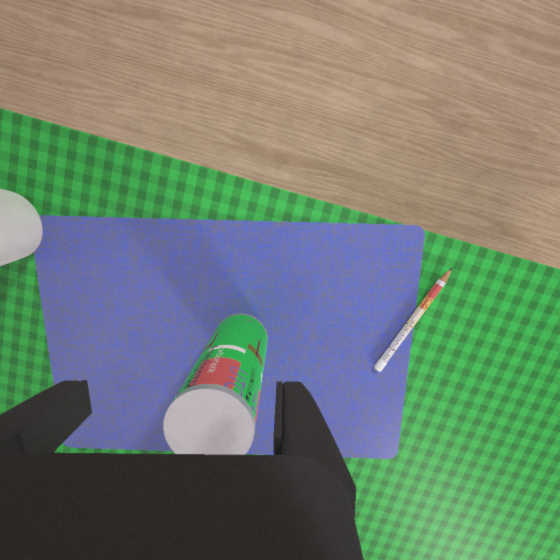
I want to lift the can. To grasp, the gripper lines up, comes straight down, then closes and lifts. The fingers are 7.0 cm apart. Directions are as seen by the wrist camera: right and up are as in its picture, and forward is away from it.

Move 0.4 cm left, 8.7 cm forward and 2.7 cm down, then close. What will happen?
It's held firmly, and lifts cleanly.

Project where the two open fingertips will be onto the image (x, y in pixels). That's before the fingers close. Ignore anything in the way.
(167, 385) and (271, 385)

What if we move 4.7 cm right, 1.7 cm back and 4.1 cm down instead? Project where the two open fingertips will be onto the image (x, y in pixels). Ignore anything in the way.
(203, 544) and (425, 547)

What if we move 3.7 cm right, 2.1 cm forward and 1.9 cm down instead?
(202, 420) and (360, 421)

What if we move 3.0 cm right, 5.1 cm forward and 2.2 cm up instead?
(205, 319) and (333, 319)
